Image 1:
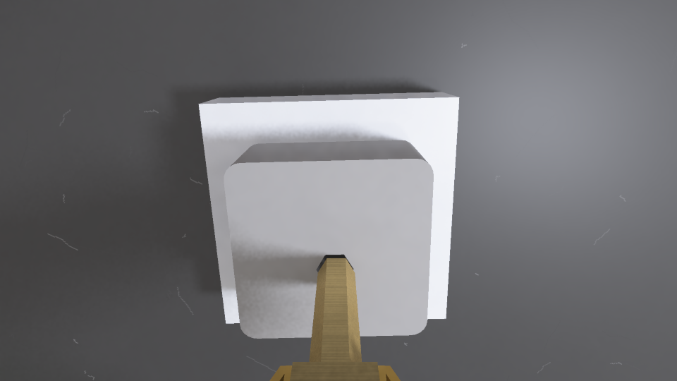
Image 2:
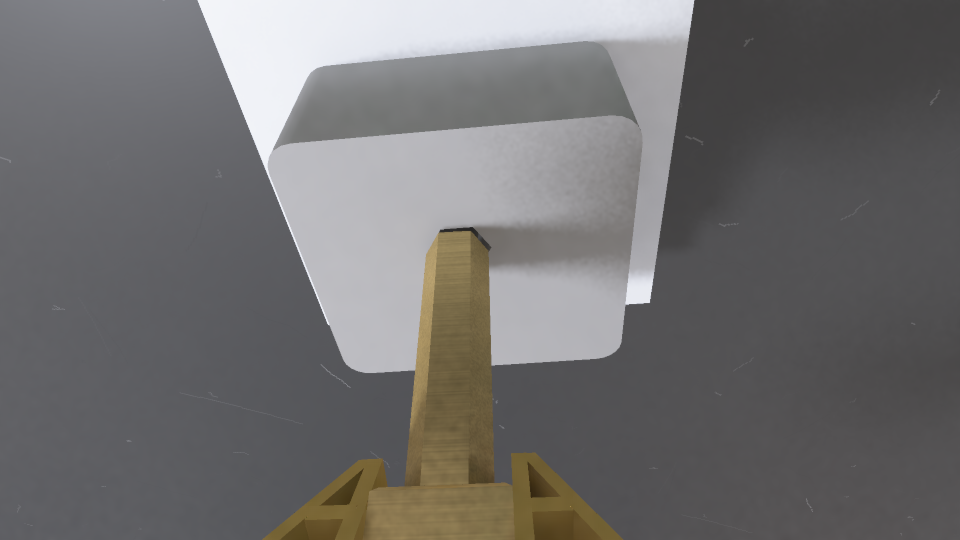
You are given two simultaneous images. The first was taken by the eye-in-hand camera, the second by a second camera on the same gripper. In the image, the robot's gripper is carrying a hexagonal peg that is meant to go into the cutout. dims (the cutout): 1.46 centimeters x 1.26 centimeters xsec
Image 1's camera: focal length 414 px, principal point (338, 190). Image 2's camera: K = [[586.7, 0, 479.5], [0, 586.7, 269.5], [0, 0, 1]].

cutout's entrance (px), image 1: (335, 269)
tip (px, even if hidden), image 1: (336, 272)
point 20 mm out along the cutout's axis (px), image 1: (334, 297)
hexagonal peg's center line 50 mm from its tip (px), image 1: (335, 362)
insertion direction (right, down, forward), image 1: [0.00, -0.30, 0.95]
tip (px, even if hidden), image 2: (457, 251)
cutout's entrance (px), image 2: (459, 249)
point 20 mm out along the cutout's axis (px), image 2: (458, 313)
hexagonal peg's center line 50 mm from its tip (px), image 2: (450, 449)
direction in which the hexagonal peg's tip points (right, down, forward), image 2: [-0.01, -0.68, 0.73]
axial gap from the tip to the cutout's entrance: 1.1 mm
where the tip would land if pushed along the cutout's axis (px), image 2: (457, 248)
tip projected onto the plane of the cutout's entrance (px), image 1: (336, 270)
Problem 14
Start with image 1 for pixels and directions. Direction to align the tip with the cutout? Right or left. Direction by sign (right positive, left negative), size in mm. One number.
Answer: -0.5
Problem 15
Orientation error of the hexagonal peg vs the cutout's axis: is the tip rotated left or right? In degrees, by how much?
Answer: 0.0°
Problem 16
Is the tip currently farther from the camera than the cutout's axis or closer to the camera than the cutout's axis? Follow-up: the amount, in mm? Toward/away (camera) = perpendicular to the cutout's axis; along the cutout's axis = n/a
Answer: farther, 0.5 mm
